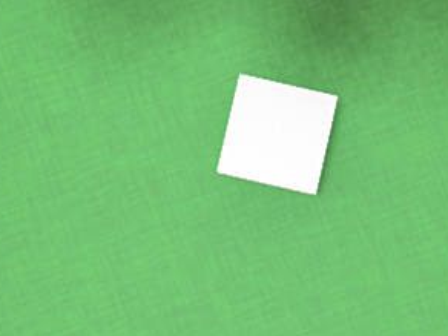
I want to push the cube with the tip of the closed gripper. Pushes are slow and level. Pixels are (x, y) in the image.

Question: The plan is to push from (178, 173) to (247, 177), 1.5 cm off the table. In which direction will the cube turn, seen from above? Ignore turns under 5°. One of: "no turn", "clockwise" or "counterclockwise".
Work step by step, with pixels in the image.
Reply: In the image, it goes mostly right.
The center of mass is at (278, 137).
The push's line passes below the center of mass.
Pushing right, below the center of mass, turns it counterclockwise.
Answer: counterclockwise
